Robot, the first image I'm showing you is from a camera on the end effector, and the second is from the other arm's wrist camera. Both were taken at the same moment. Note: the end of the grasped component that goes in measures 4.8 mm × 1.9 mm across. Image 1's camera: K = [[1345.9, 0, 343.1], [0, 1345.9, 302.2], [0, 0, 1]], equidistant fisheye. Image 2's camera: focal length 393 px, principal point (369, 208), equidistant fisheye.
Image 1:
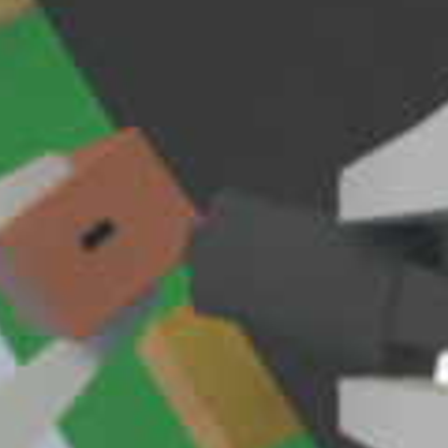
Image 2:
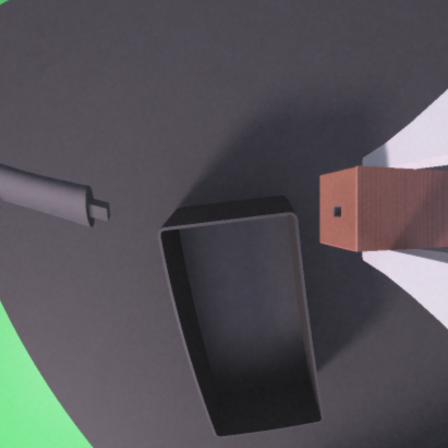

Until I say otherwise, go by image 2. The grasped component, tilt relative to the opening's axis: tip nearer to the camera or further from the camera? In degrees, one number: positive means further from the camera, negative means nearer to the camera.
-4

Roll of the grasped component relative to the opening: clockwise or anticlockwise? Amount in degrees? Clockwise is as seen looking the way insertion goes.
41° anticlockwise

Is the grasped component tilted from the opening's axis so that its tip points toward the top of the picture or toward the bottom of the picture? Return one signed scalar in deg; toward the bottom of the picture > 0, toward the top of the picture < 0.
13
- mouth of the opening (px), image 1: (98, 235)
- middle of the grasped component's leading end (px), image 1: (192, 245)
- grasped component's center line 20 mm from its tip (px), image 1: (289, 271)
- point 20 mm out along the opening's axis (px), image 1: (130, 233)
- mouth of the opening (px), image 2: (337, 211)
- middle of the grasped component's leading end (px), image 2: (108, 212)
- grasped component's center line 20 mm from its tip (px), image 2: (38, 193)
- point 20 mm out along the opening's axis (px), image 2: (263, 211)
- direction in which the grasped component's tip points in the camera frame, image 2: [0.91, 0.22, 0.36]
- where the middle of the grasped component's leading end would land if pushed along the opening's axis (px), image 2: (341, 211)
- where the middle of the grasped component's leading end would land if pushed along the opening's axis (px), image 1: (82, 247)

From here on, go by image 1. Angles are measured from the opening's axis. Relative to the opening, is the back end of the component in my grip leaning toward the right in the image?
Yes

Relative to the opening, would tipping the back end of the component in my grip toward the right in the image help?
No

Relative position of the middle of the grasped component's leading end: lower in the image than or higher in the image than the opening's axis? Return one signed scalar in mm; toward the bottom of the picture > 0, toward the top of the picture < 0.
1.8

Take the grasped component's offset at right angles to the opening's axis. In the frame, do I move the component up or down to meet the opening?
up
